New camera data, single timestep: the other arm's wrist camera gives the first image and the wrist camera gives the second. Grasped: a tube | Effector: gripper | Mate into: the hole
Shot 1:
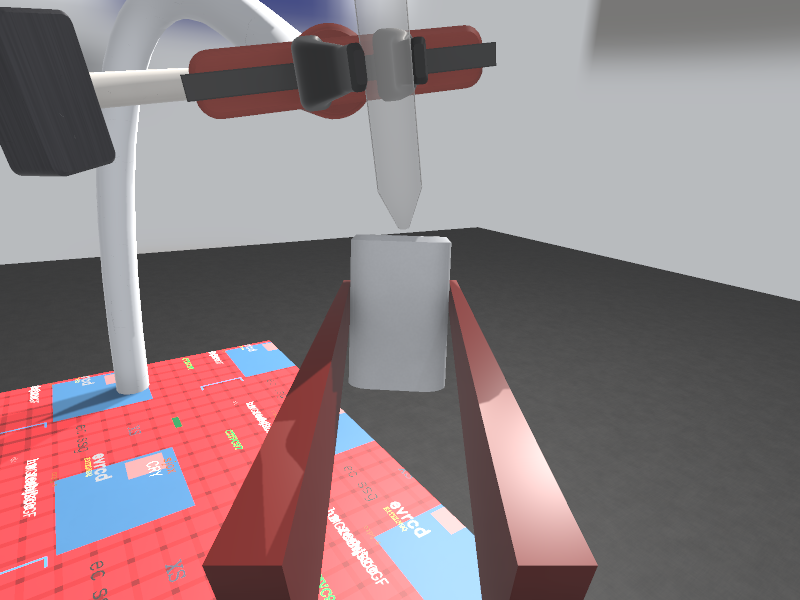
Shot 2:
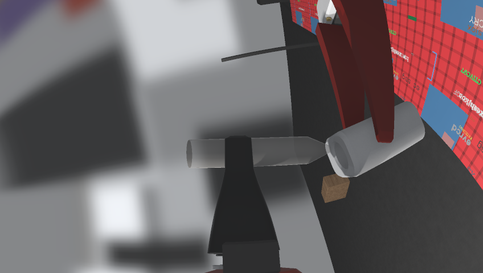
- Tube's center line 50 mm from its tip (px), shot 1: (387, 68)
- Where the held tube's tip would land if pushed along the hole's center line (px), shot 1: (403, 235)
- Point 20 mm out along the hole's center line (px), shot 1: (397, 178)

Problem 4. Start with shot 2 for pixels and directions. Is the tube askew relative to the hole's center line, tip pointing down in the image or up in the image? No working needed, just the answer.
Down

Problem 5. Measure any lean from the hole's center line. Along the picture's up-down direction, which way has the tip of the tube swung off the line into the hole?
Downward
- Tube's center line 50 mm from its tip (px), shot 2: (240, 152)
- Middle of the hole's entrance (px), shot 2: (339, 156)
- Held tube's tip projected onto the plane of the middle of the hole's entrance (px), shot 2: (333, 147)
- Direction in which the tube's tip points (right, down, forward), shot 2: [1.00, -0.03, 0.05]

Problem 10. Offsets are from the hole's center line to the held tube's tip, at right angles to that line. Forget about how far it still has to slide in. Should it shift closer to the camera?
Yes

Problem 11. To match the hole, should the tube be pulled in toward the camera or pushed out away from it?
Pulled in
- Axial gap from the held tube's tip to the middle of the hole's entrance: 3 mm
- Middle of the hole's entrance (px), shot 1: (396, 235)

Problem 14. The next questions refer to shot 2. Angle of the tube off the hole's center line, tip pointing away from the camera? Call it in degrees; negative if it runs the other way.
7.0

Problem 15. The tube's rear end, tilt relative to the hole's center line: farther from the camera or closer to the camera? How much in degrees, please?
Closer, 7.0°
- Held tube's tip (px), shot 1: (403, 227)
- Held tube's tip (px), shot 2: (329, 149)
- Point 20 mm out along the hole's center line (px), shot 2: (307, 170)

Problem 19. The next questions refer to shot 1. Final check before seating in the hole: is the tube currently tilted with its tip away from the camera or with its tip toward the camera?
It is tilted with its tip 18.1° away from the camera.

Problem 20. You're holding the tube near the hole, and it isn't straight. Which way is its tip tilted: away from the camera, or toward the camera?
away
